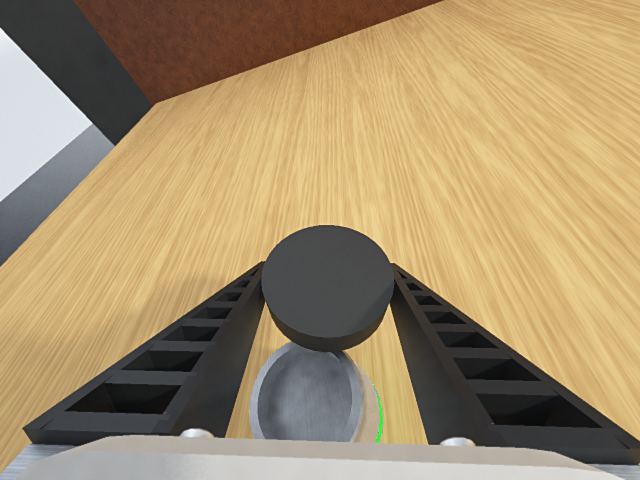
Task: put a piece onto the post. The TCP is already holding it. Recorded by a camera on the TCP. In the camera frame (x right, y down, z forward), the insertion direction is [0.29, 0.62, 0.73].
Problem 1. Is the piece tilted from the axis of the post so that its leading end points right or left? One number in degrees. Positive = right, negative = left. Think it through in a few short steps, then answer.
Leading end at (327, 291)
10 mm back along its center line: (327, 278)
If it were straight, that would be at (320, 279)
The difference has a component of 6.7 px right
At about 2.45 px/mm, that's 6.7 / 2.45 = 2.7 mm
Its back end leans asin(2.7 / 10) = 16° that way, so its leading end points left
Answer: -16

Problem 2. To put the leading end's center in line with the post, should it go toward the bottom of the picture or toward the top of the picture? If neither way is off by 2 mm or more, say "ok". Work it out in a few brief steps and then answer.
Leading end at (327, 291), post at (303, 396)
Gap along the axis ≈ 8.4 mm
Pushed straight on, it lands at (332, 300)
Its miss has a component of 91.9 px toward the top of the picture
Scale that way ≈ 2.49 px/mm
Offset = 91.9 / 2.49 = 36.9 mm
Answer: Down

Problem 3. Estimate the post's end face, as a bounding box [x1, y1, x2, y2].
[250, 338, 360, 473]

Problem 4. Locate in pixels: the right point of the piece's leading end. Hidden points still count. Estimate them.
(386, 290)

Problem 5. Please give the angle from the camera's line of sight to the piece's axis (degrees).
30

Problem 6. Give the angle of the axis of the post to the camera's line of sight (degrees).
22

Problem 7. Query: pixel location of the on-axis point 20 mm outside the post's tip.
(281, 383)

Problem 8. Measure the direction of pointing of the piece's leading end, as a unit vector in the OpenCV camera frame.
[0.01, 0.65, 0.76]

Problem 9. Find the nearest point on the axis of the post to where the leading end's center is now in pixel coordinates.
(294, 391)
